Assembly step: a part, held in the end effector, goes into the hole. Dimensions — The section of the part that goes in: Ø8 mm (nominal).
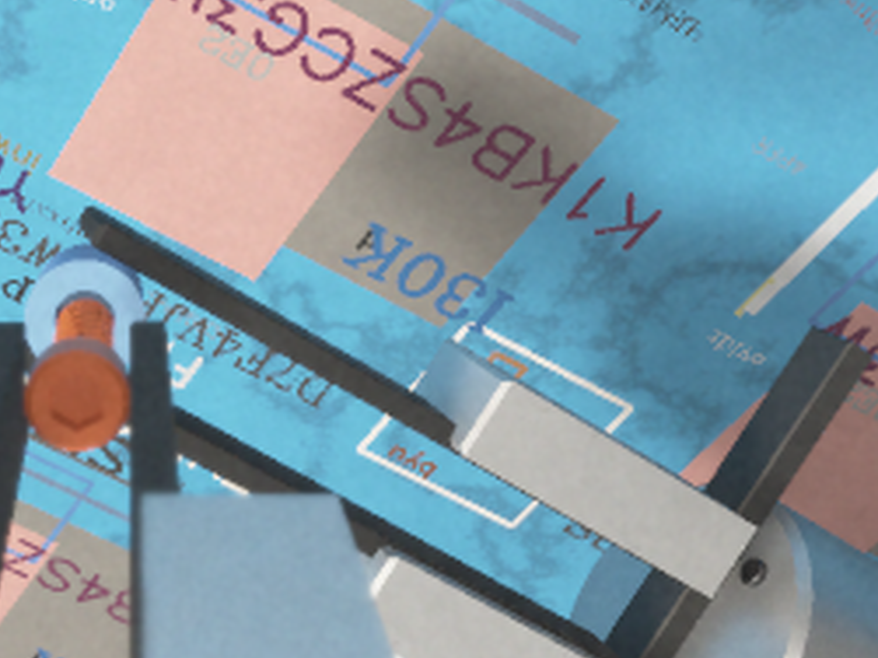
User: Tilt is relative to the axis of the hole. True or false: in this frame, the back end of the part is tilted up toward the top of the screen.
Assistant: False
